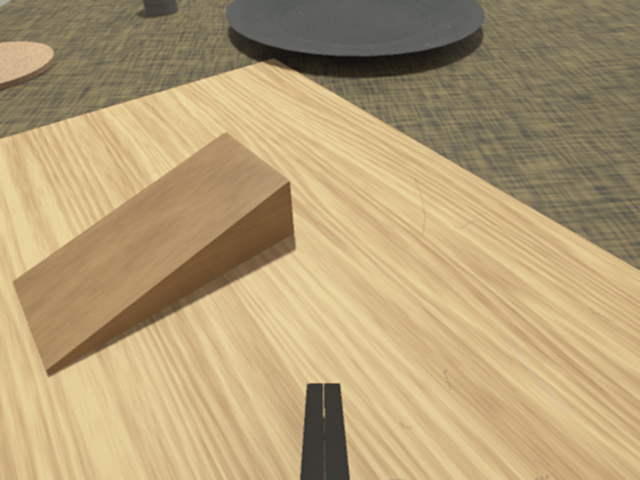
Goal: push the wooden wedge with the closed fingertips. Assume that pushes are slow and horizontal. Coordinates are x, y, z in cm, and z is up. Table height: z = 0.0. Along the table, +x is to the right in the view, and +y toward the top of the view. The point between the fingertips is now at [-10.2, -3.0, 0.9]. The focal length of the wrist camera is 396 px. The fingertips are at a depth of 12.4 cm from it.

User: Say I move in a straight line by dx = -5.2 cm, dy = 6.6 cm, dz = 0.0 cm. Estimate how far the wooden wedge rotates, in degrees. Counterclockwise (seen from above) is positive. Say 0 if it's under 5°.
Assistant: 0
